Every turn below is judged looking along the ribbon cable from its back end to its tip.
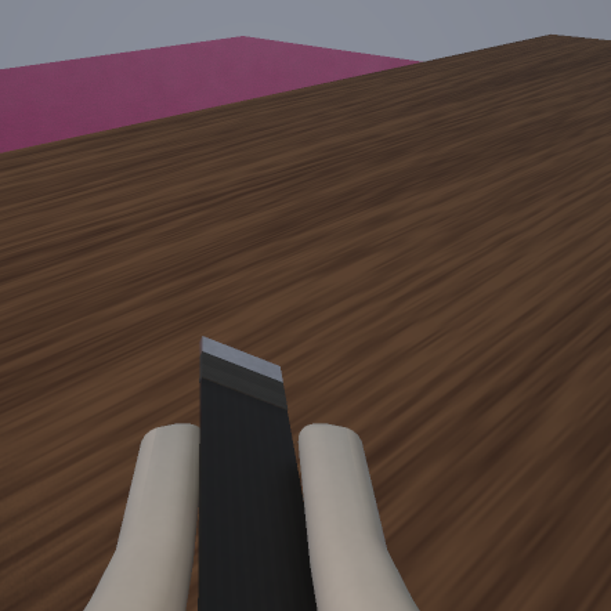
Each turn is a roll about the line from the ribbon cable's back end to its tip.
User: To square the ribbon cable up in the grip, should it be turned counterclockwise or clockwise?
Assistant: Counterclockwise
